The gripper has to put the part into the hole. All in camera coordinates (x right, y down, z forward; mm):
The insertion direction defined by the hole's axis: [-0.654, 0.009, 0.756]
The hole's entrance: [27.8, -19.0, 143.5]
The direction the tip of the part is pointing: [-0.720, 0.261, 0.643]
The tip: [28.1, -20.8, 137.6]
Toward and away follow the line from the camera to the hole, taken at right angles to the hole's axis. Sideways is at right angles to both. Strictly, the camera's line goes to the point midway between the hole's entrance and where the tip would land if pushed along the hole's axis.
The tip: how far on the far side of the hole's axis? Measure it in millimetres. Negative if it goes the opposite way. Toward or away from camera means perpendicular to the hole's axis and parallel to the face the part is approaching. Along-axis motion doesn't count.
-3.2
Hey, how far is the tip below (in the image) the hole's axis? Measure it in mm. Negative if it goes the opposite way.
-2.3
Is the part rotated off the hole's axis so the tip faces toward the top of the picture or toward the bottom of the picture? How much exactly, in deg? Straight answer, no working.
Down, 13°
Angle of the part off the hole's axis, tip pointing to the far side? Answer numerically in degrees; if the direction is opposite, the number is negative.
-10
